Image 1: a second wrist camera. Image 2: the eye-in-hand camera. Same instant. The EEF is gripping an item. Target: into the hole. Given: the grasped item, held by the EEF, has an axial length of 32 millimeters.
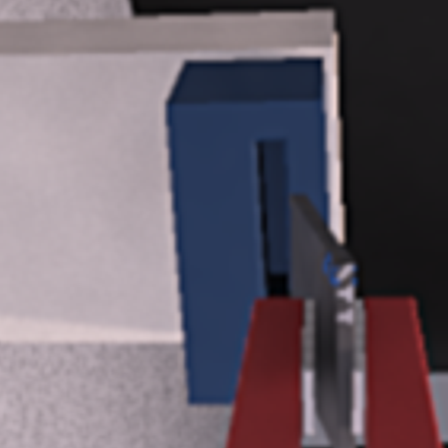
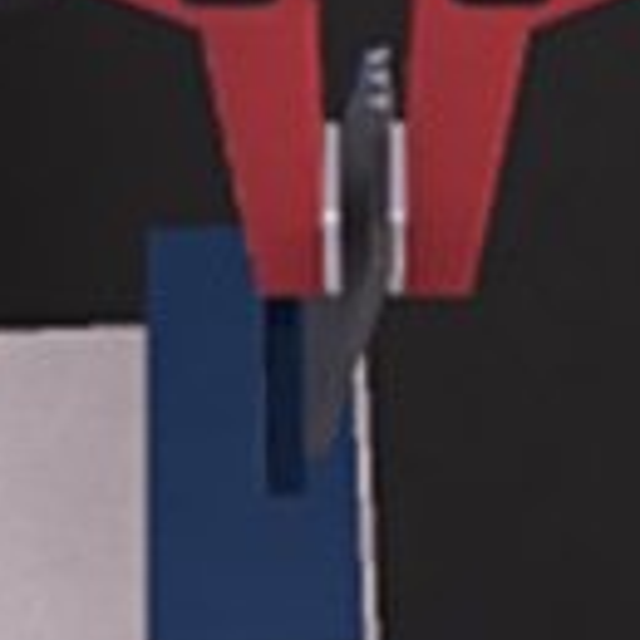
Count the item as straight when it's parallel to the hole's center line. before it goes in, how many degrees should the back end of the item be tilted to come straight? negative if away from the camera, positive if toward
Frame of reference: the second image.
+5°

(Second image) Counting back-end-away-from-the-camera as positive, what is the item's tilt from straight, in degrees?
5 degrees

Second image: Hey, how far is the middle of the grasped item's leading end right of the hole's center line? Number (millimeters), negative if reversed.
+3.6

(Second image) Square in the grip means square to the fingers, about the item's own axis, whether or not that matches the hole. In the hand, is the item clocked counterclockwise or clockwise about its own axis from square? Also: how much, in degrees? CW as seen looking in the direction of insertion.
Counterclockwise, 1°

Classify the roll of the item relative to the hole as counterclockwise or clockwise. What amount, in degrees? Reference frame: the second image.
Clockwise, 2°

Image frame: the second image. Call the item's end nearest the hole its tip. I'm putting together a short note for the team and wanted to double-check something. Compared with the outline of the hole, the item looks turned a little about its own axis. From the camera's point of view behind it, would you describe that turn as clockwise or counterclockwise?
Clockwise

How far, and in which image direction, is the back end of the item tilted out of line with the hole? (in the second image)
11° to the right

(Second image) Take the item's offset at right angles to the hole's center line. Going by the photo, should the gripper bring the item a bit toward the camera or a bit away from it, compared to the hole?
A bit away from the camera, 3.2 mm.

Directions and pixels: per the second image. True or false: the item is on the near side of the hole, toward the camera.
True
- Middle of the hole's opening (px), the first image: (273, 227)
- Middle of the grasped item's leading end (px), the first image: (298, 278)
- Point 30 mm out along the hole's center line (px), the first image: (262, 316)
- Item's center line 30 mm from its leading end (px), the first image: (342, 357)
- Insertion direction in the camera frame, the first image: [0.01, -0.15, 0.99]
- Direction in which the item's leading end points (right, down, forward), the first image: [-0.19, -0.04, 0.98]
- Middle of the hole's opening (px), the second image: (281, 378)
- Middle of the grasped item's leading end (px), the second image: (315, 351)
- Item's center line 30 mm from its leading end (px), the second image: (375, 165)
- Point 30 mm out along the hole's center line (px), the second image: (270, 231)
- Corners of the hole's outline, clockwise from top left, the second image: (262, 272), (296, 271), (302, 489), (266, 490)
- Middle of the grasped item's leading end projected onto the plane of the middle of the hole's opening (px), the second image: (318, 403)
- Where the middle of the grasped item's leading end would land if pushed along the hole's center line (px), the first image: (300, 246)
